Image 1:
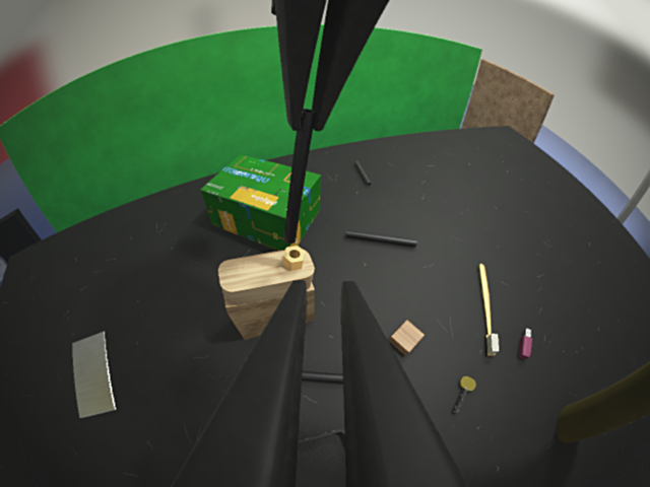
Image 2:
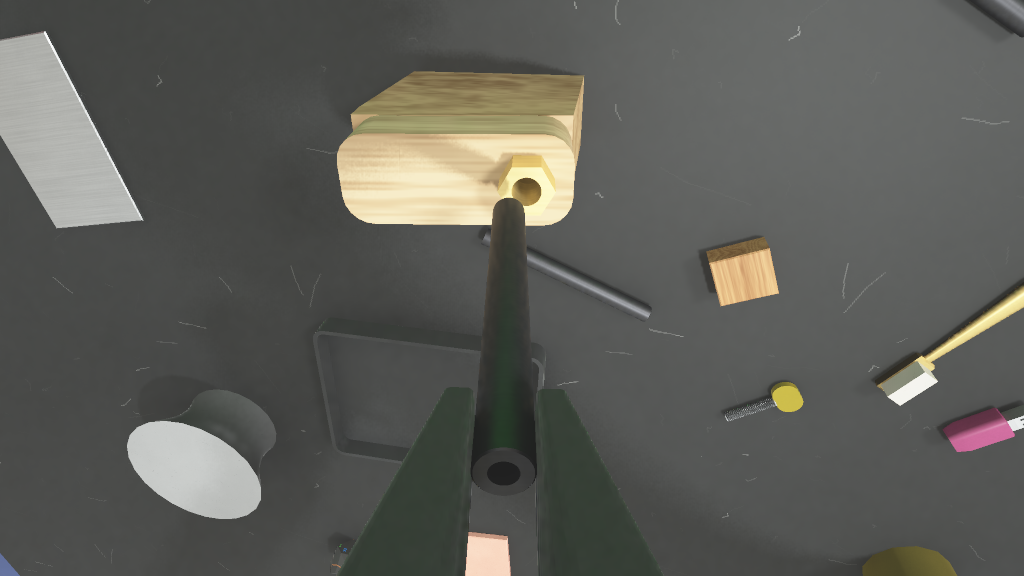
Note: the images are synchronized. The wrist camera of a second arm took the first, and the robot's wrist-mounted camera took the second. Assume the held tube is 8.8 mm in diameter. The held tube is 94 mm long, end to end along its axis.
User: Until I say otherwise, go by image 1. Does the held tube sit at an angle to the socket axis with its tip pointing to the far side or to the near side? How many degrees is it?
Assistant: near side, 3 deg
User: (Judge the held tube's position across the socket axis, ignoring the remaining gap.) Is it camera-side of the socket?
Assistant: Yes.
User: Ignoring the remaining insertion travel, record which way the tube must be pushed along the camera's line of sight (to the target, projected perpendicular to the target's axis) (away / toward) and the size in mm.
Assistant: Away, 1.0 mm
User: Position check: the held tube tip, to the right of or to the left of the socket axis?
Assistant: left
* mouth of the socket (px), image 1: (294, 253)
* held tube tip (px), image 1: (289, 239)
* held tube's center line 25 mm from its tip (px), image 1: (293, 212)
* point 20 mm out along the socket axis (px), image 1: (296, 236)
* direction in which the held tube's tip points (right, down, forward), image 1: [-0.18, 0.73, 0.66]
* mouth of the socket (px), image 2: (526, 192)
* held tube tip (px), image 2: (508, 212)
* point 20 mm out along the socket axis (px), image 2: (525, 219)
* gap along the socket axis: 16.8 mm
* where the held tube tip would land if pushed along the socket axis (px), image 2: (511, 189)
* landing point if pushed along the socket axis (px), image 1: (288, 254)
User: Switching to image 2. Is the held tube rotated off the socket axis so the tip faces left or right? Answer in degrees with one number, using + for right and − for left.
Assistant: -2
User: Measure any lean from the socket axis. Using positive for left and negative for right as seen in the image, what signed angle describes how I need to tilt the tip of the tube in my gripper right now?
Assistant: -2°
